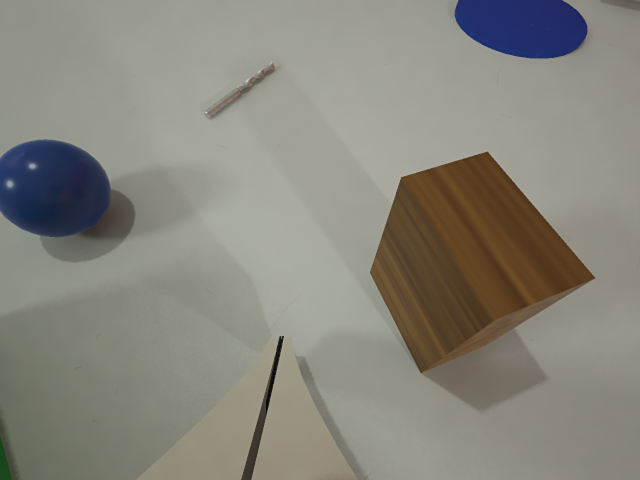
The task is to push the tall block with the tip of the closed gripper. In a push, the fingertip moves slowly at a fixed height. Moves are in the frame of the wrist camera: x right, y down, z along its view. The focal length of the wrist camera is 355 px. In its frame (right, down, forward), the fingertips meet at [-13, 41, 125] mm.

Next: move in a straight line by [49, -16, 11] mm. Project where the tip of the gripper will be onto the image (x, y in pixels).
[412, 305]

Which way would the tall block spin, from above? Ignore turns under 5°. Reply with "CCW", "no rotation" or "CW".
no rotation

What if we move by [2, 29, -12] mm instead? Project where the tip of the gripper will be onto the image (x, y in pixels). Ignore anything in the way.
[283, 459]
